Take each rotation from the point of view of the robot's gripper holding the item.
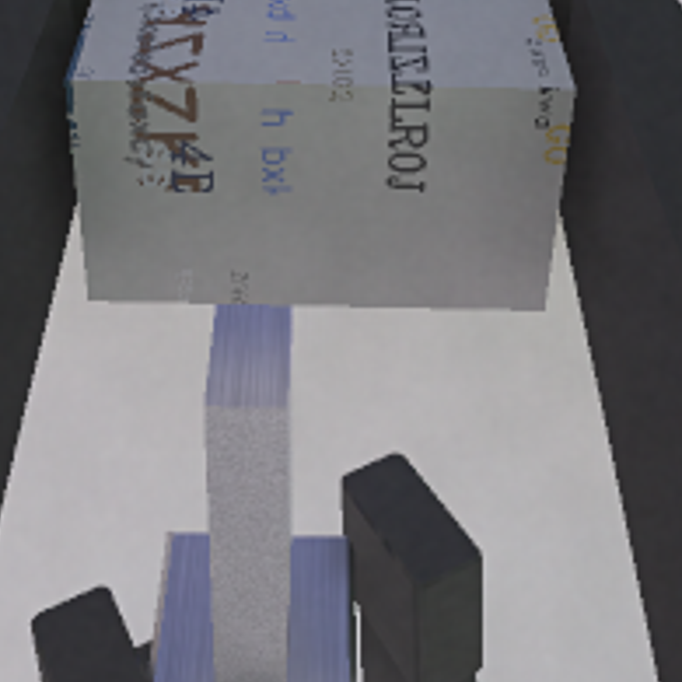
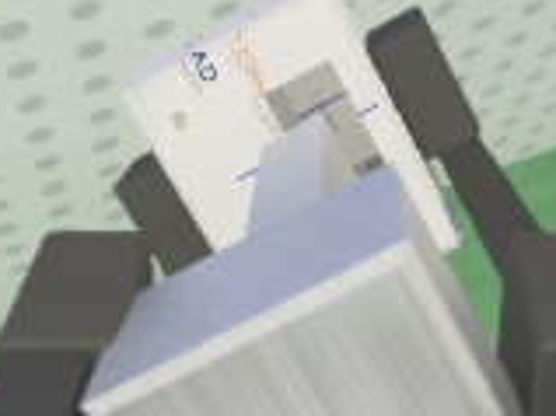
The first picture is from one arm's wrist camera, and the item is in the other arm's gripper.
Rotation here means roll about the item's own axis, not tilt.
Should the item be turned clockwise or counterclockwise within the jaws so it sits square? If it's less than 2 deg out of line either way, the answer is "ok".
clockwise
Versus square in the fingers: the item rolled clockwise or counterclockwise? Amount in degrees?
29 deg counterclockwise
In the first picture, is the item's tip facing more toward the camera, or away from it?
toward
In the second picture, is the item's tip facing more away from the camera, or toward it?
away
